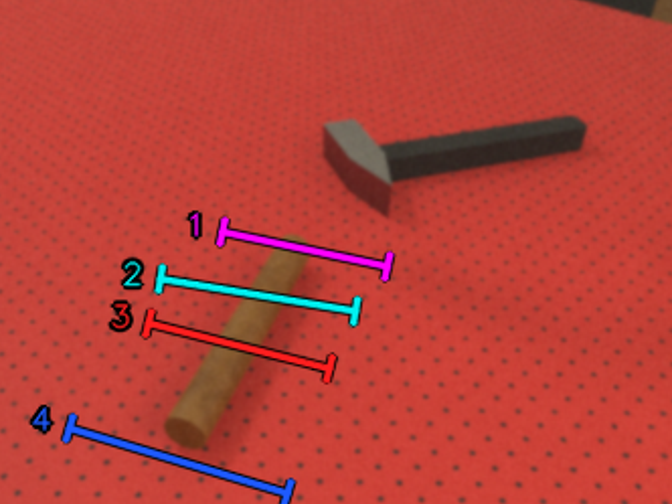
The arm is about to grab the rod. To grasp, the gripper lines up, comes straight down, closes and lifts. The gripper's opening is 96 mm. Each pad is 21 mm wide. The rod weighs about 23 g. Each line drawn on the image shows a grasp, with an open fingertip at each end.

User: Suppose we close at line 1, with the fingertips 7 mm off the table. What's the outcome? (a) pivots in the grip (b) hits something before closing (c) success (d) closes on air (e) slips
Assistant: c
